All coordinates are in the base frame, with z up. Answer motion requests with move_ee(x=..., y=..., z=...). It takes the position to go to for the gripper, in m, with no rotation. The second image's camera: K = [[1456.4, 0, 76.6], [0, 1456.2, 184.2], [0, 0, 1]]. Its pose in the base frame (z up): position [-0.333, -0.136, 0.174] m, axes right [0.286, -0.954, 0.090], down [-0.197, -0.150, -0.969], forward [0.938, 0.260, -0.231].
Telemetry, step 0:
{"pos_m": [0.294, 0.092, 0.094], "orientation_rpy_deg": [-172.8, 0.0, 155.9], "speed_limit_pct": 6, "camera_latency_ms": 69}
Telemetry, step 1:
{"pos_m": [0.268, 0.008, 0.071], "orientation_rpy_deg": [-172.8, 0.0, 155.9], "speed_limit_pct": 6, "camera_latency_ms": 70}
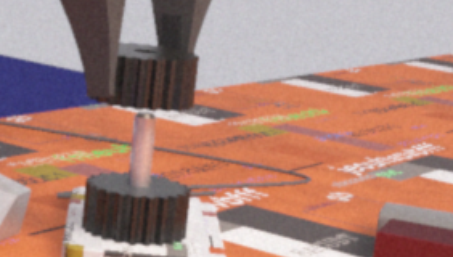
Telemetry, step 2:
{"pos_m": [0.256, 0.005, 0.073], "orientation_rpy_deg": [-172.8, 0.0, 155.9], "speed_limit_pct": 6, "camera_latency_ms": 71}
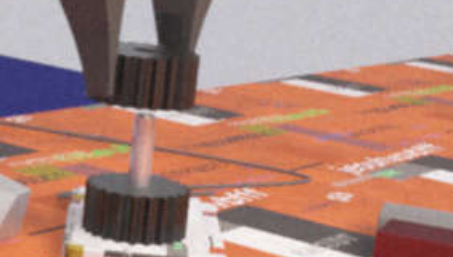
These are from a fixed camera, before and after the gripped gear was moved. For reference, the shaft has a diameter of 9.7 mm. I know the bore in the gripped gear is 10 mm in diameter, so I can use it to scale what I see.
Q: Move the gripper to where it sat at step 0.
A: move_ee(x=0.294, y=0.092, z=0.094)
